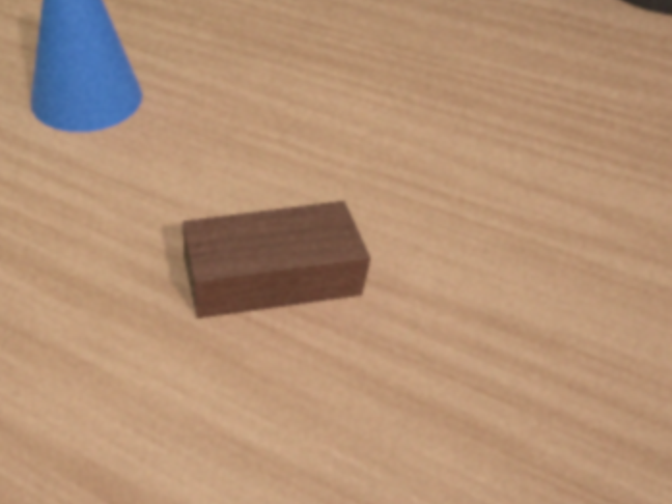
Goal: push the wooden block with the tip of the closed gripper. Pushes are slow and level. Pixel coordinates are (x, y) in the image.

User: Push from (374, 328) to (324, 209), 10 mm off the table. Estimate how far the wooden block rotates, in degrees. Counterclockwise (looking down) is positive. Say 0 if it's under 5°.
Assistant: 56

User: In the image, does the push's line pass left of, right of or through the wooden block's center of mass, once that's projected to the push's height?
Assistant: Right of it

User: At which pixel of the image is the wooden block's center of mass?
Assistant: (272, 258)

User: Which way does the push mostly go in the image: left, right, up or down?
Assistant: up
